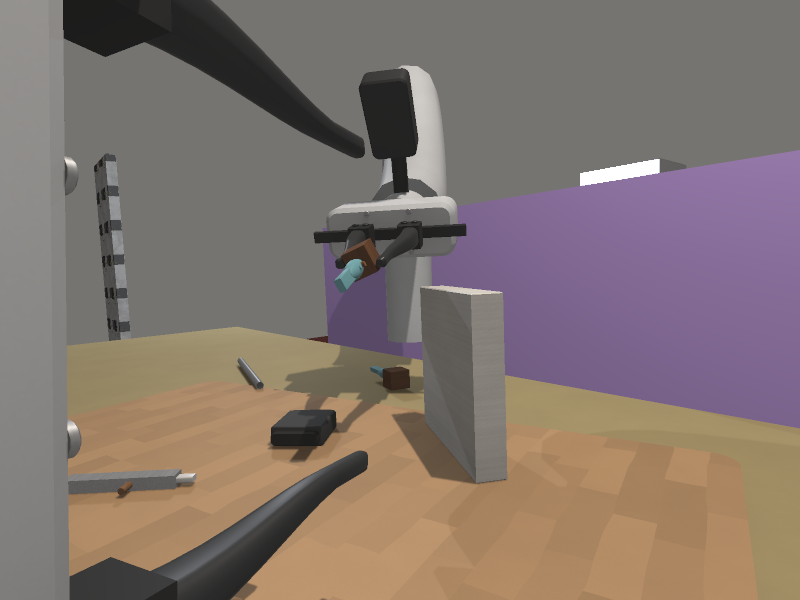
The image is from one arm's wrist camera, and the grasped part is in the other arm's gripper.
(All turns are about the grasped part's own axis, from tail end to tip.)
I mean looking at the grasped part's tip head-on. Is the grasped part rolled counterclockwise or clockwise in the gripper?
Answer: Counterclockwise

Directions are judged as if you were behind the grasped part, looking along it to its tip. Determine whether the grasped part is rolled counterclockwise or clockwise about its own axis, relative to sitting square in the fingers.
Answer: Clockwise
